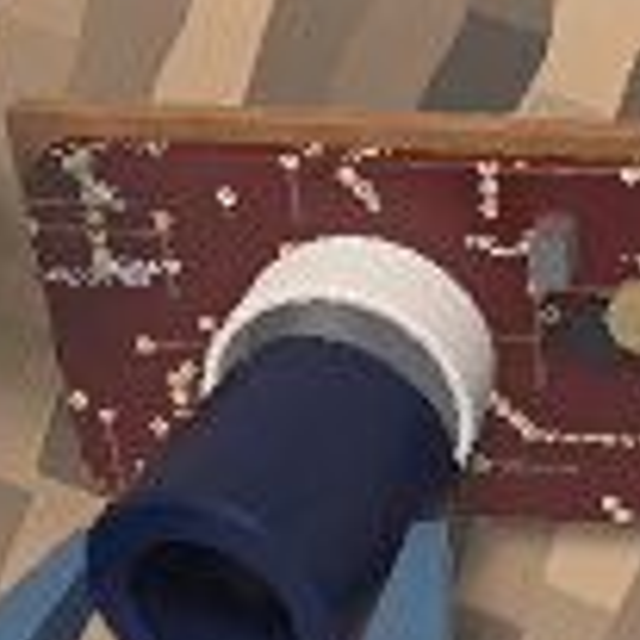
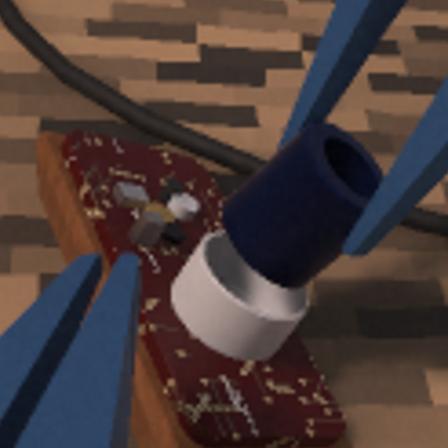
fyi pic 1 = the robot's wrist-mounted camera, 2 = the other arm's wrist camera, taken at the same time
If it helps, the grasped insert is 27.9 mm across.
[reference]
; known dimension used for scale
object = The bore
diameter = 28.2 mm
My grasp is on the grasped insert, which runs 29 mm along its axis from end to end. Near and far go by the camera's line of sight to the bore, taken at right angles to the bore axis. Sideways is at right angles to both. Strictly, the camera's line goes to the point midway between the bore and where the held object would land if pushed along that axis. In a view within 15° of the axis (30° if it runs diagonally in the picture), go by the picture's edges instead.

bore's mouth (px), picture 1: (336, 414)
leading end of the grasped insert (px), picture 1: (339, 446)
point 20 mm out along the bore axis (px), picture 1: (286, 504)
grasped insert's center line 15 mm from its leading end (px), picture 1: (277, 527)
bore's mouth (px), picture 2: (256, 274)
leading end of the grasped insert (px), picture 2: (268, 240)
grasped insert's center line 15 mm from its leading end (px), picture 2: (310, 204)
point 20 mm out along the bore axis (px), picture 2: (300, 214)
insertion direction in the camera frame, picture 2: [-0.57, 0.70, 0.44]
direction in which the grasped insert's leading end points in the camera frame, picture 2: [-0.70, 0.54, 0.46]
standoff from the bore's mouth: 8.7 mm
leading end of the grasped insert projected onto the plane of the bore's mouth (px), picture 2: (249, 266)
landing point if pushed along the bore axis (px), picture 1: (359, 409)
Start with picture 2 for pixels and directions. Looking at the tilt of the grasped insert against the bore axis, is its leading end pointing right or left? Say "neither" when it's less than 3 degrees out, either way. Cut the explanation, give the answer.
left
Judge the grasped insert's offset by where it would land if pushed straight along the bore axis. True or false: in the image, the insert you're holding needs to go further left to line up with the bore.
False
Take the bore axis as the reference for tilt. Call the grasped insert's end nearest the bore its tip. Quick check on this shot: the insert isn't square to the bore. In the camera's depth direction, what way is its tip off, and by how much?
Away from the camera, 3°
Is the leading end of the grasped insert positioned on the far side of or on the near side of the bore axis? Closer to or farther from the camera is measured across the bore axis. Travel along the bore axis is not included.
far side
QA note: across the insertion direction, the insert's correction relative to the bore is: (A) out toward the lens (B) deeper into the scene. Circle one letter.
A
